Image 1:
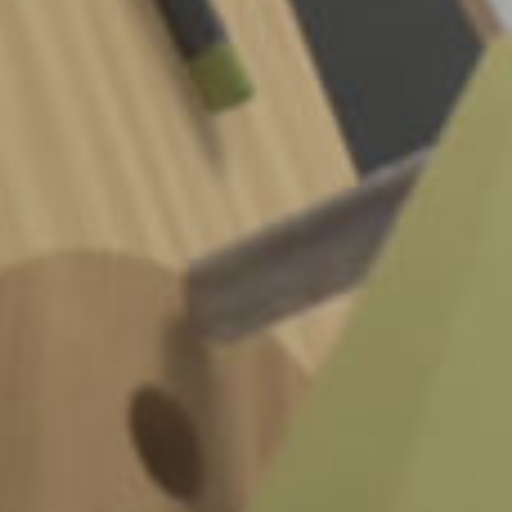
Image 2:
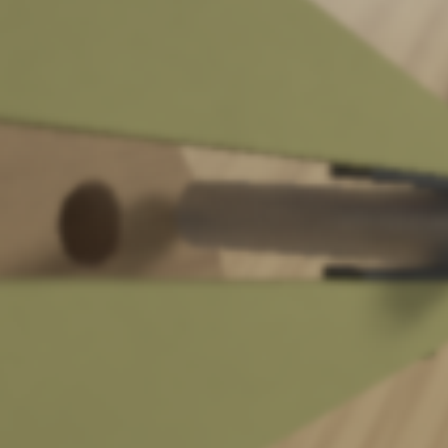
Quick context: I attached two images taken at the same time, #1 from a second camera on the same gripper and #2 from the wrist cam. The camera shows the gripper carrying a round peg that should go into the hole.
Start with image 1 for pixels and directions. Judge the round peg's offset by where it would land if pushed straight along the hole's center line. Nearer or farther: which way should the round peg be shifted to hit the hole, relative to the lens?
Nearer
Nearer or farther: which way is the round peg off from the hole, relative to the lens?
Farther
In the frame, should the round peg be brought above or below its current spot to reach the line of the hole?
Below
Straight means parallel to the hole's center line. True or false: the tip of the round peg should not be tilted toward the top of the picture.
True
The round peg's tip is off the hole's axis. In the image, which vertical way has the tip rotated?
Up
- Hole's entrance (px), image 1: [170, 440]
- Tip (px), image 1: [204, 304]
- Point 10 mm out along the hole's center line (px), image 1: [264, 395]
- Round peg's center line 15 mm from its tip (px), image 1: [339, 243]
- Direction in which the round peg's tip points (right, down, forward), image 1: [-0.88, 0.41, 0.24]
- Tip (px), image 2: [193, 213]
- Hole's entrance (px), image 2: [92, 224]
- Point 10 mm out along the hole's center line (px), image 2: [154, 225]
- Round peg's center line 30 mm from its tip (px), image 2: [387, 225]
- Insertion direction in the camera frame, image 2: [-0.85, -0.02, 0.53]
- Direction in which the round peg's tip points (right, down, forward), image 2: [-0.85, -0.06, 0.53]
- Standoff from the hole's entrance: 2.1 mm
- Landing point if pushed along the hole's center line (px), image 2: [181, 213]
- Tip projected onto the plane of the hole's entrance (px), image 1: [186, 313]
